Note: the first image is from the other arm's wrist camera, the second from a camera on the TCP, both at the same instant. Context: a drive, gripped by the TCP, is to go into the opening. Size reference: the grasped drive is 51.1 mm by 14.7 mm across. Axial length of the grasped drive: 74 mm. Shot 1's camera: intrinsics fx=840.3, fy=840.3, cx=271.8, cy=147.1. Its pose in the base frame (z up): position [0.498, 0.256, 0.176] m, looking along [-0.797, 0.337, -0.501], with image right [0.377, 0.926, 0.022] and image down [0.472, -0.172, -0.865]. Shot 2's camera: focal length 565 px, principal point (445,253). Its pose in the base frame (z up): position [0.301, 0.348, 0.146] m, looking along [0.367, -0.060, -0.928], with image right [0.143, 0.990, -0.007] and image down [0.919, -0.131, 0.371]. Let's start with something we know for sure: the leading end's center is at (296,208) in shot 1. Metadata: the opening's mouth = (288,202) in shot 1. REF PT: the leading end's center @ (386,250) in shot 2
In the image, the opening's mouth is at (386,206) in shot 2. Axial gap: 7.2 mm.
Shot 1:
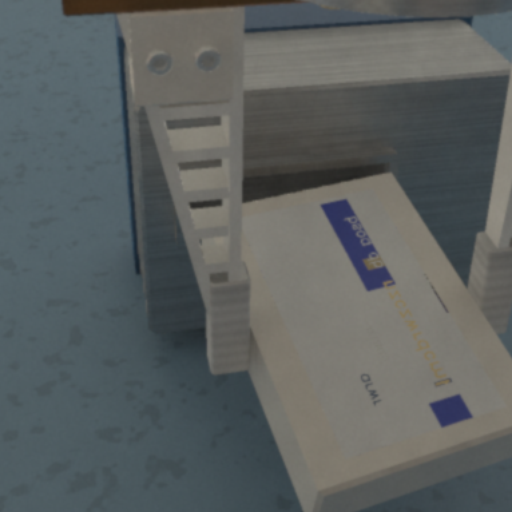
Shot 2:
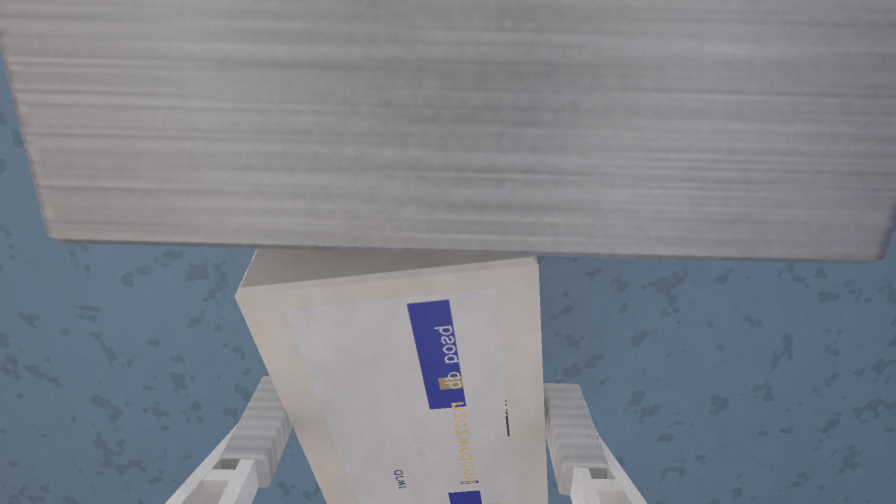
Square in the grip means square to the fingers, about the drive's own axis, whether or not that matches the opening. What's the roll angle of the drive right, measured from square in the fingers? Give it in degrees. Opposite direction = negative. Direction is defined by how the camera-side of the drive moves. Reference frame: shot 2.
1.0

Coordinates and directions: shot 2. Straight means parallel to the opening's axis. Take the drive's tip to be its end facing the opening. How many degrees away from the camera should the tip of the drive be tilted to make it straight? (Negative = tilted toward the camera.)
12.7°

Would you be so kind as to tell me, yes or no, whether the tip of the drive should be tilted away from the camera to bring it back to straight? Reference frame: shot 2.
Yes

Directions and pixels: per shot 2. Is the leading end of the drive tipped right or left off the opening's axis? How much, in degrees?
left, 10.1°

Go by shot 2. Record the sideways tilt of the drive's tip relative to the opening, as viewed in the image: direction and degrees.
Left, 10.1°

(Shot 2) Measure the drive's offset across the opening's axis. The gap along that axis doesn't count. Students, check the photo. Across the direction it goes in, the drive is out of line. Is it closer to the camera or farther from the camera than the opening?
Closer
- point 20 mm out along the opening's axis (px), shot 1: (307,246)
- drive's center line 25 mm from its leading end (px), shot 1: (335,283)
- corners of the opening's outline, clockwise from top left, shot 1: (188,185), (386,166), (380,217), (190,238)
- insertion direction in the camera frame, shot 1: [-0.22, -0.49, 0.84]
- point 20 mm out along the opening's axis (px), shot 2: (387,308)
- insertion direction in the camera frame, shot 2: [0.03, -0.93, -0.37]
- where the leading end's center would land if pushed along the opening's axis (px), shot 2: (385,211)
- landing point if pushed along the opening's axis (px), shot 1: (289,193)
